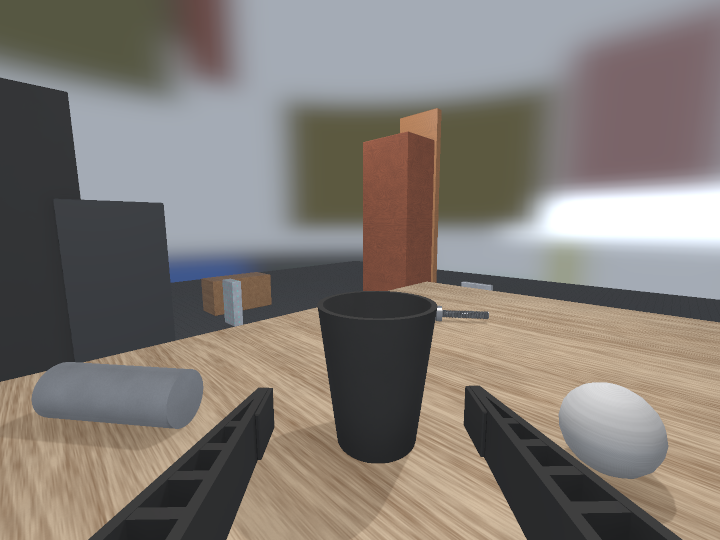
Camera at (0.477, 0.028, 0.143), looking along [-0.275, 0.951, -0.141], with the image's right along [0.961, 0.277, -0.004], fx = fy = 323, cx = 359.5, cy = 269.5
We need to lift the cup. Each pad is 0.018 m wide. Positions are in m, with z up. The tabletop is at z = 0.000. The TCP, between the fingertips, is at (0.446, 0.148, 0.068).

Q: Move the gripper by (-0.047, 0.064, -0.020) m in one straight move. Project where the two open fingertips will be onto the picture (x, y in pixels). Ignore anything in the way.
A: (263, 371) and (384, 370)

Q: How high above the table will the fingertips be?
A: 0.049 m

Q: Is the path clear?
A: No.
